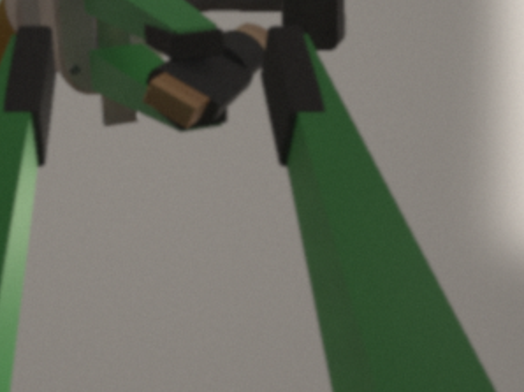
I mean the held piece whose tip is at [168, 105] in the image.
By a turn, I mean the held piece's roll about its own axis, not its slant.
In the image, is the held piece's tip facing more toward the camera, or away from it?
Toward
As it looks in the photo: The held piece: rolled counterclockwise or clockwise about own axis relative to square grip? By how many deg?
Clockwise, 29°
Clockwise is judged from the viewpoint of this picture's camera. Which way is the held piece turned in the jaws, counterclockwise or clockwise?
Clockwise
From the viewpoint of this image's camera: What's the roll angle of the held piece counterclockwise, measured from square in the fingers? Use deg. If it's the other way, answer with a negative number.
-29
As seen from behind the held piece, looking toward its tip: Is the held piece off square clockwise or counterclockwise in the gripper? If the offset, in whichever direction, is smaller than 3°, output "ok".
Counterclockwise
